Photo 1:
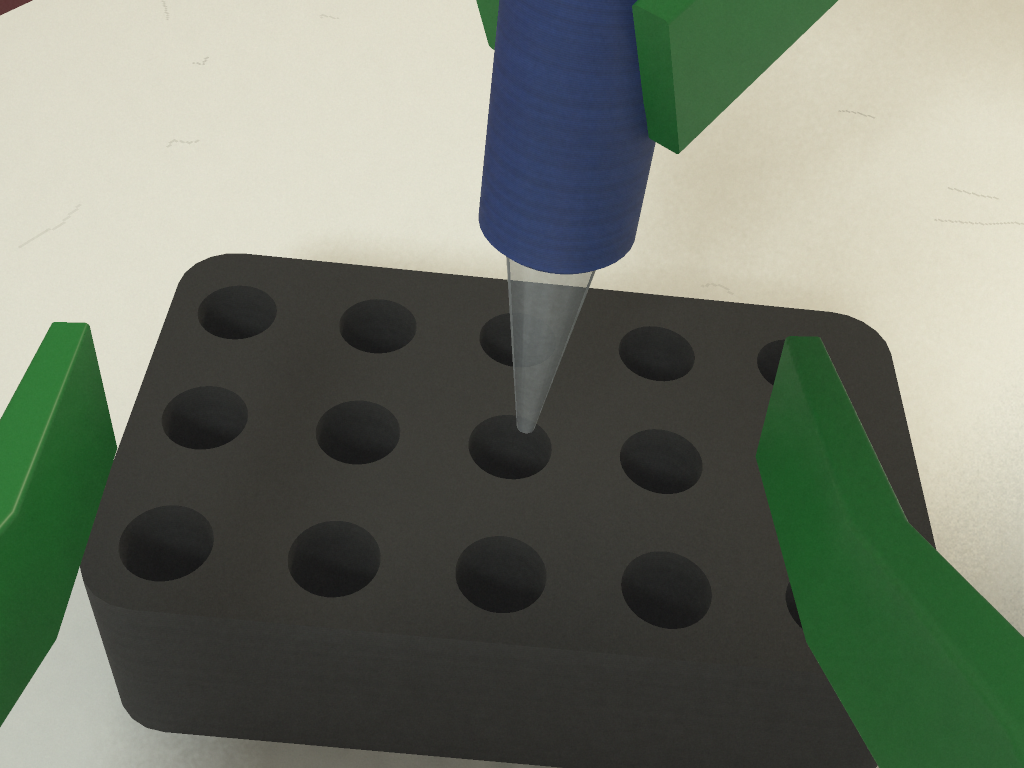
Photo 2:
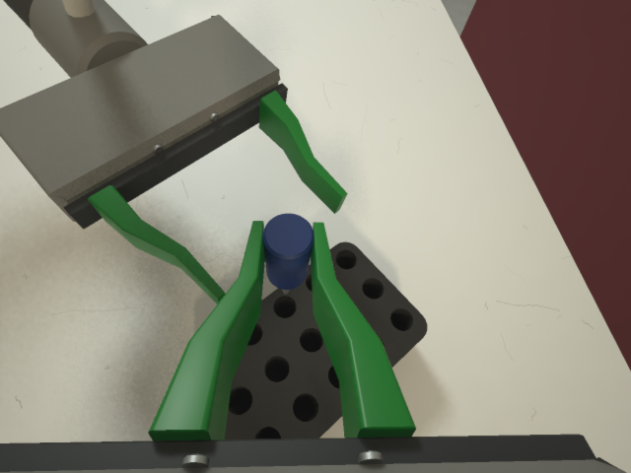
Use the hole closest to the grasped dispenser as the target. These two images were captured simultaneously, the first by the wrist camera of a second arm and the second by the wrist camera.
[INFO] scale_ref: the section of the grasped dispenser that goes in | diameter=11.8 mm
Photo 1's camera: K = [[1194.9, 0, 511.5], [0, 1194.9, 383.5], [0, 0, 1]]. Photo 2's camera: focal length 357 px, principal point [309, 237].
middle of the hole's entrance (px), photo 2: [284, 306]
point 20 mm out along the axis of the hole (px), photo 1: [512, 492]
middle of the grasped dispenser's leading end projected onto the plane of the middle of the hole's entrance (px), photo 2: [285, 309]
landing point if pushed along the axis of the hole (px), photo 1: [505, 566]
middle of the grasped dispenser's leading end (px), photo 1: [525, 426]
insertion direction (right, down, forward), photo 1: [-0.08, 0.68, 0.73]
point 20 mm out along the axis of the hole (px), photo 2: [284, 296]
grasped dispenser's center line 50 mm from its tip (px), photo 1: [577, 94]
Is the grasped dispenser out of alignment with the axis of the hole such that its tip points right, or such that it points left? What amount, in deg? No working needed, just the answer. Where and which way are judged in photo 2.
left, 1°
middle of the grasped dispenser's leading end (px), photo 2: [285, 292]
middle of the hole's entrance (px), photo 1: [501, 573]
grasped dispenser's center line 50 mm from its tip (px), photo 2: [287, 255]
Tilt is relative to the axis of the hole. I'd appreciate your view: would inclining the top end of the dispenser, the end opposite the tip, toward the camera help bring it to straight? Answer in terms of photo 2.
No
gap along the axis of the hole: 32.3 mm
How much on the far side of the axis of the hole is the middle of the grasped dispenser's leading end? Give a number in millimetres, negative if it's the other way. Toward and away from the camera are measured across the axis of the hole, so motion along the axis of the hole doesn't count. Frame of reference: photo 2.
-1.5
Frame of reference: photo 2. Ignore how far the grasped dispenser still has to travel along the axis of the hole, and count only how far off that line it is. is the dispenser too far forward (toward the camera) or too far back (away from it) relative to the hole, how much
too far forward, 1.5 mm
